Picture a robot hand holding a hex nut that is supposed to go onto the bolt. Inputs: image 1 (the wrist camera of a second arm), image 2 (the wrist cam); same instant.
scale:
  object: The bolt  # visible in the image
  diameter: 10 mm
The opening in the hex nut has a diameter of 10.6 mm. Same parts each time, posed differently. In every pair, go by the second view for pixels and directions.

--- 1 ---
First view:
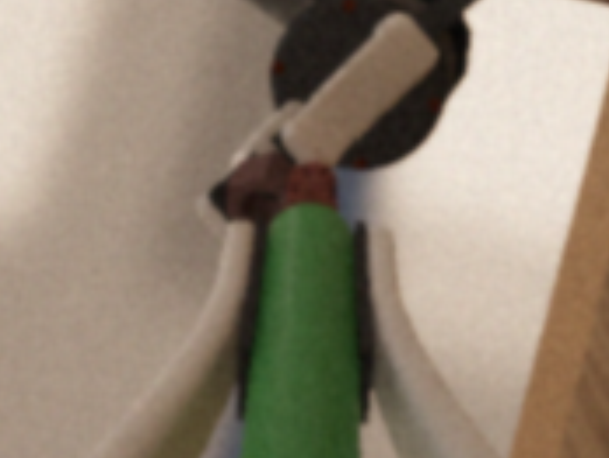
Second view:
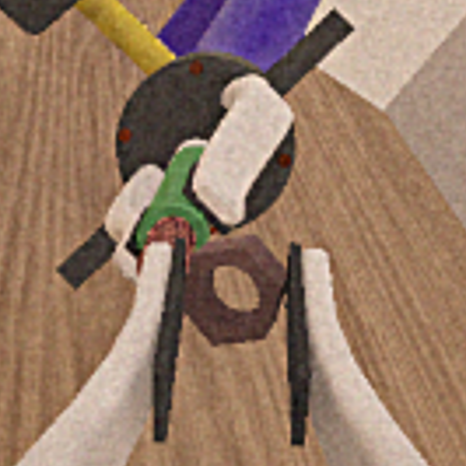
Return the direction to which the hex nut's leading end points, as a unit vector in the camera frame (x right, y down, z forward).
[0.24, -0.07, 0.97]

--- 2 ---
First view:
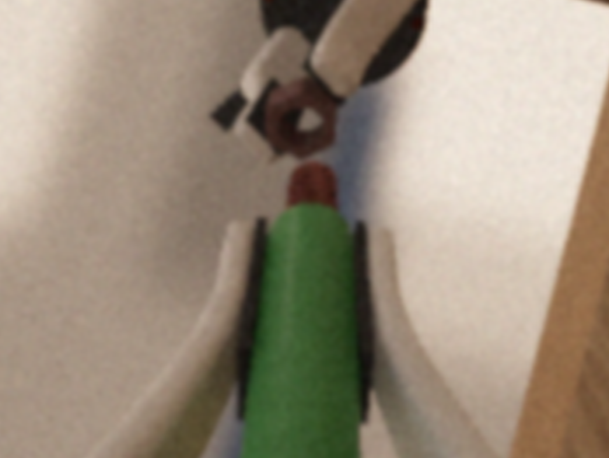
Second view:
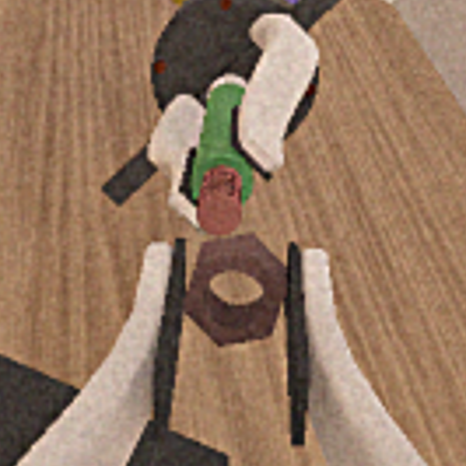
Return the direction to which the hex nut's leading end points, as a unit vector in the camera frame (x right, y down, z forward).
[0.05, -0.23, 0.97]

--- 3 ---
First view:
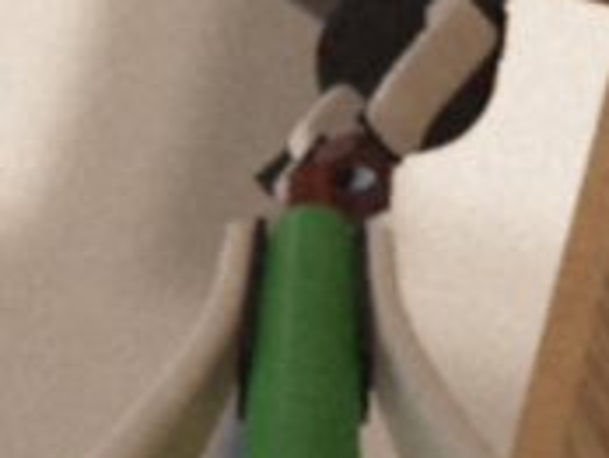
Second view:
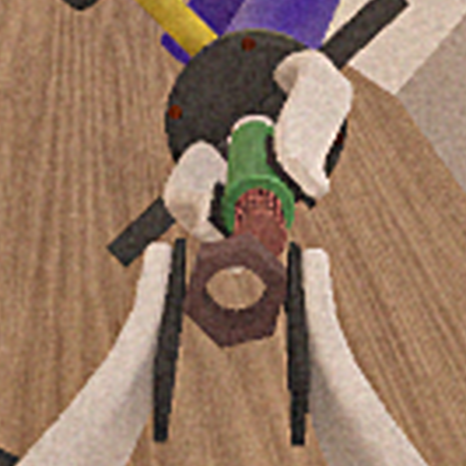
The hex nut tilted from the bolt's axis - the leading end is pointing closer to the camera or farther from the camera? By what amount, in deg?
0 deg
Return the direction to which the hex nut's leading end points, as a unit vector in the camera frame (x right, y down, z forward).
[-0.03, -0.10, 0.99]

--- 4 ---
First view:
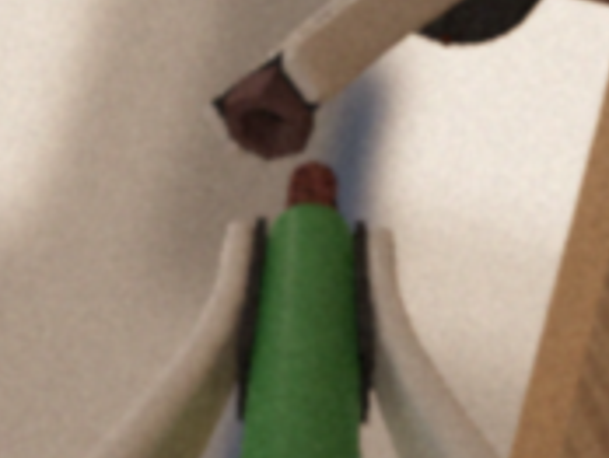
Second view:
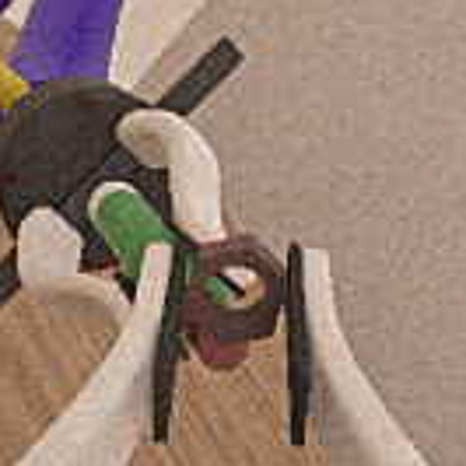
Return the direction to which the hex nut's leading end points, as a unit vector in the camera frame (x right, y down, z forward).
[-0.03, -0.10, 0.99]

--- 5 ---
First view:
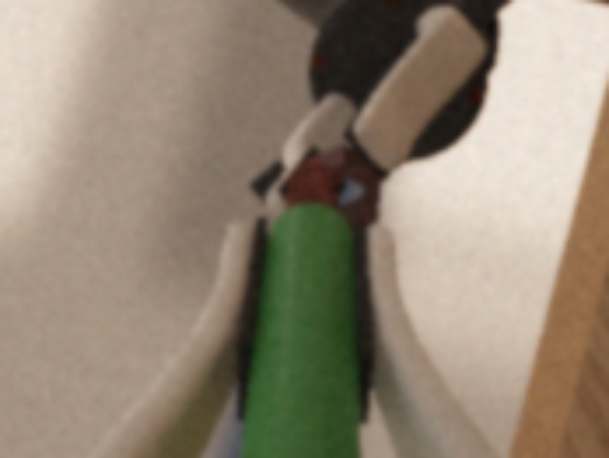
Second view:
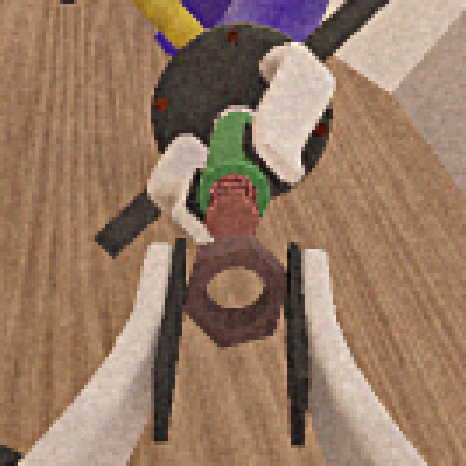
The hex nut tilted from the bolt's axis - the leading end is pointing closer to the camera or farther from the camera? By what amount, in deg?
closer, 1 deg
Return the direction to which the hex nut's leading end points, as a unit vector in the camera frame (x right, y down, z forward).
[-0.08, -0.12, 0.99]
